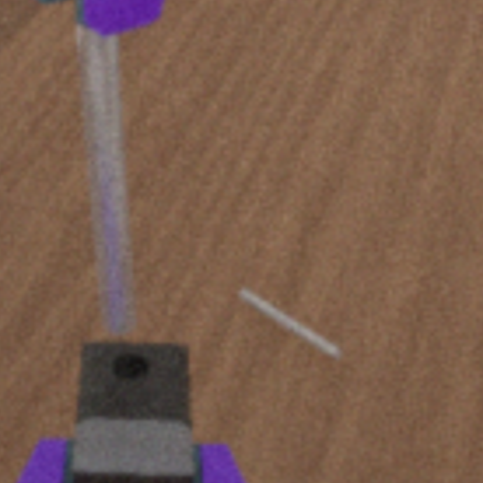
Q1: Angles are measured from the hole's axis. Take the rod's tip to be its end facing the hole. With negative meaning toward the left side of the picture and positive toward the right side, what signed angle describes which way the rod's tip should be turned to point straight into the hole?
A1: -5°

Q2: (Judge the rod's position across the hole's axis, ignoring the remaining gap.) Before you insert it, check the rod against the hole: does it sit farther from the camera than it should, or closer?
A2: Farther

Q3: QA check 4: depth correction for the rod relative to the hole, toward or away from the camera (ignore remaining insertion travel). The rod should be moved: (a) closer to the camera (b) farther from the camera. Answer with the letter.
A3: a

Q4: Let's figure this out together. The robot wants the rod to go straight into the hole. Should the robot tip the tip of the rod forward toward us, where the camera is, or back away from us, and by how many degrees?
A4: Back away from us, 3 degrees.

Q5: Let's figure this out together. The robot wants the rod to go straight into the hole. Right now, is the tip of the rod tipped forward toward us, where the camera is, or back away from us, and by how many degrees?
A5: Forward toward us, 3 degrees.

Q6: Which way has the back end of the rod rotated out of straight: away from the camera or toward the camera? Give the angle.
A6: Away from the camera, 3°

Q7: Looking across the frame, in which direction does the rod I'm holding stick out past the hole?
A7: To the left.
